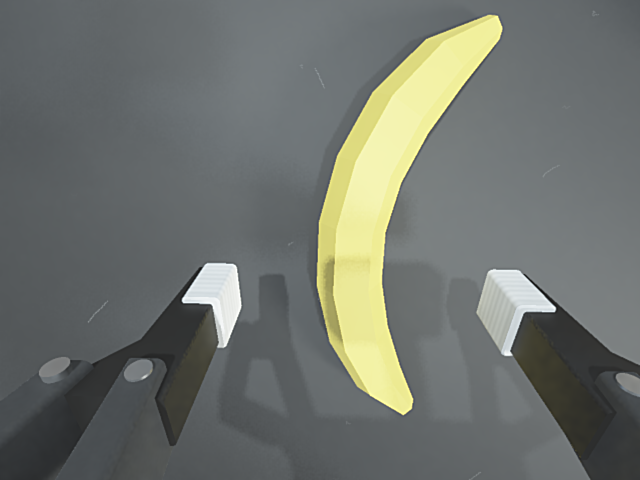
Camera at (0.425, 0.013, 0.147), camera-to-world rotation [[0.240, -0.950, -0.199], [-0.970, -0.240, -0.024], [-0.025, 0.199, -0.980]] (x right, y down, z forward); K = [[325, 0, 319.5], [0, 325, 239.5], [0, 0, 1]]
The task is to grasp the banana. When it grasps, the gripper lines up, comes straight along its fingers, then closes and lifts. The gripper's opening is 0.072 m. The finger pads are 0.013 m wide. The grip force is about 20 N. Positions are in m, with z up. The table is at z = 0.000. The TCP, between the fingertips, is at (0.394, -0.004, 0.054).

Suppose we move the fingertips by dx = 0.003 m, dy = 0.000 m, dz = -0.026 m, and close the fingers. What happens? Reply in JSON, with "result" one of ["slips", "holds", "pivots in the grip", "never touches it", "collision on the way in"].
{"result": "never touches it"}

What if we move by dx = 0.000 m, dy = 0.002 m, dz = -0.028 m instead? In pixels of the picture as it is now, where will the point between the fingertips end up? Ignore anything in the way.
(348, 263)

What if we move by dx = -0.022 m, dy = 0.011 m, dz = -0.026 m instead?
(310, 311)

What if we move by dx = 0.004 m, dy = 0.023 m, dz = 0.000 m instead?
(287, 257)

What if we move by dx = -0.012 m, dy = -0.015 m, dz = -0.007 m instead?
(392, 326)
